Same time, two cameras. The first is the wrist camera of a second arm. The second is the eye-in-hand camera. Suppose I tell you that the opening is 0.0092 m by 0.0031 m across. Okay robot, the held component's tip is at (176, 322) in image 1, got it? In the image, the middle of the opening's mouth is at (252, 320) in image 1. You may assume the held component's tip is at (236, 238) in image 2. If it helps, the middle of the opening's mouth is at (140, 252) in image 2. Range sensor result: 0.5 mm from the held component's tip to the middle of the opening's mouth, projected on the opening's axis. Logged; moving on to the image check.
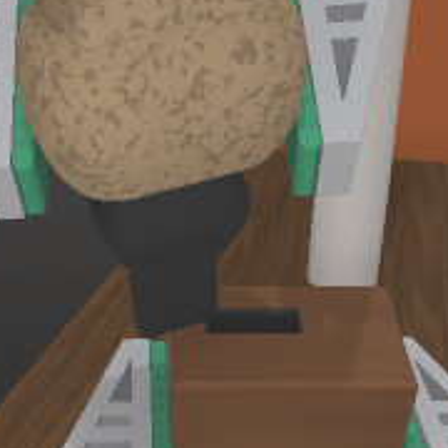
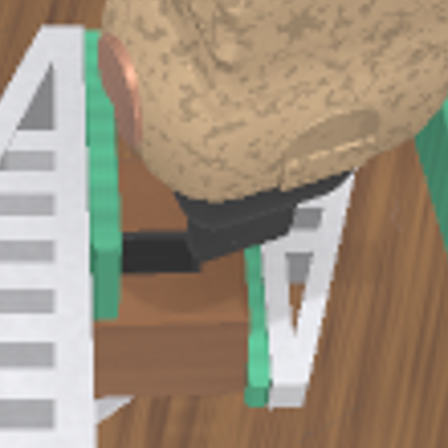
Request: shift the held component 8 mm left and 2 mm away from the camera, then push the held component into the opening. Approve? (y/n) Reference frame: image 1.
No. That move goes the wrong way. Swing the held component's tail end 4° right, pivoting on its leading end. Roll it 19° clockwise, as seen from its tail end. Shift the held component 8 mm right and 2 mm away from the camera. Then slide it straight in.
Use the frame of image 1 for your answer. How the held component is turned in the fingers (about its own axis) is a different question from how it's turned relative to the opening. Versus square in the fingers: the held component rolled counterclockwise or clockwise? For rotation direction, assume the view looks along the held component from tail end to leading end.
Counterclockwise
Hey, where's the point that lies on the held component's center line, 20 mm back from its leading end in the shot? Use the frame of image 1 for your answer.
(165, 159)
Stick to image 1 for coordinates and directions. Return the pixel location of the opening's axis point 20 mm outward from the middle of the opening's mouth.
(269, 158)
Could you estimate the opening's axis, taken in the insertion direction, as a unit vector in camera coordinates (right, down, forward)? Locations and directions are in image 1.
[0.01, 0.75, 0.66]
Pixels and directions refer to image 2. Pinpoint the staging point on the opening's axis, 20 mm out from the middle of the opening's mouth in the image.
(133, 128)
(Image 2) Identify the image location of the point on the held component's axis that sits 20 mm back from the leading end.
(263, 112)
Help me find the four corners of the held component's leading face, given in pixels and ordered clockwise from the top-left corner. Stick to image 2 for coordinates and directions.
(186, 241), (275, 213), (286, 236), (197, 264)
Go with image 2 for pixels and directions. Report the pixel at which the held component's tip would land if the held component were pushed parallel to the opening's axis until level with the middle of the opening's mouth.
(236, 241)
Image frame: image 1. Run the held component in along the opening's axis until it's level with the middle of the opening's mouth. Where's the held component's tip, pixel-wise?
(176, 325)
